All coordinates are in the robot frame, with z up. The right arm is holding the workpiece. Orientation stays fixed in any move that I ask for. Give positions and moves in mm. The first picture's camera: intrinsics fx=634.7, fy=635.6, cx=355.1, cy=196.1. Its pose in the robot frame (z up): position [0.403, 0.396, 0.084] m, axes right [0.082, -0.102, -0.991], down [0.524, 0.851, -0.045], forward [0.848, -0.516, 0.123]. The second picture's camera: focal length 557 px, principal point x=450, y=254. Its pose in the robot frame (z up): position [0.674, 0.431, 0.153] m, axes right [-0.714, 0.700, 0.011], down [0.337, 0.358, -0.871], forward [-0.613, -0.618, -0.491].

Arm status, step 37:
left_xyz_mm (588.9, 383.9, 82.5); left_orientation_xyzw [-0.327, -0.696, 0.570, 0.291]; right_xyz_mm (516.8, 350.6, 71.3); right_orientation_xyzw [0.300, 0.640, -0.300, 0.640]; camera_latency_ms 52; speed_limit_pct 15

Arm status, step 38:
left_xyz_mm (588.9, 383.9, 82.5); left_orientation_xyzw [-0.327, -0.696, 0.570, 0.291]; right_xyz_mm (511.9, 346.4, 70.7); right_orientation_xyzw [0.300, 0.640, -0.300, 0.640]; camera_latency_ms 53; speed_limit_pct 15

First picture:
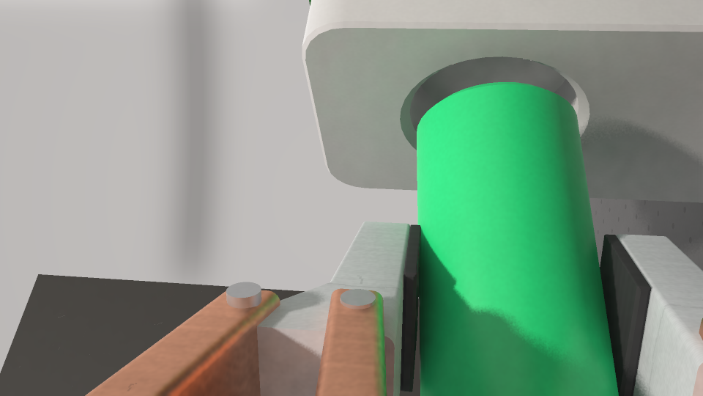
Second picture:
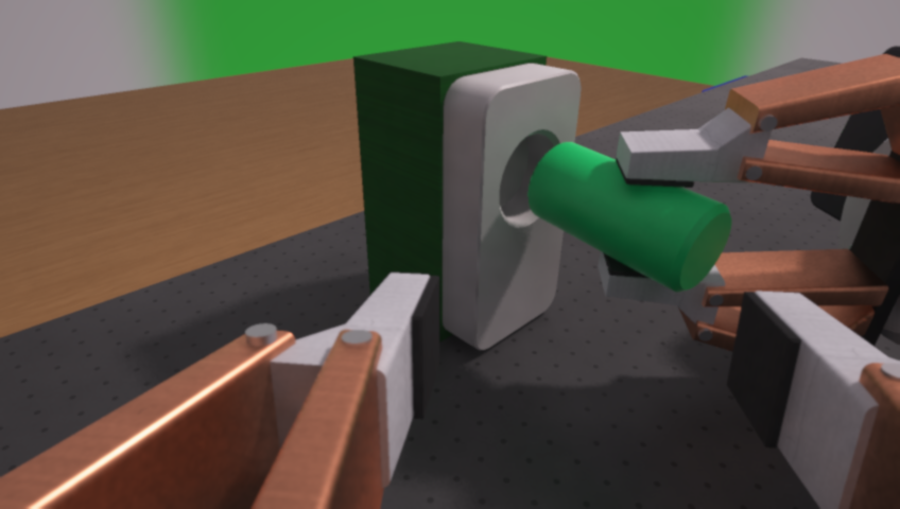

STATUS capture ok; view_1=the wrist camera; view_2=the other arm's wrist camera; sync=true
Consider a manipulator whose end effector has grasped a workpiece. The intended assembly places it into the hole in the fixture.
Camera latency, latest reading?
53 ms
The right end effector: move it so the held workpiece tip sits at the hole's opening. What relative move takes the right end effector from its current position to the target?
(6.1, -5.1, -0.2)
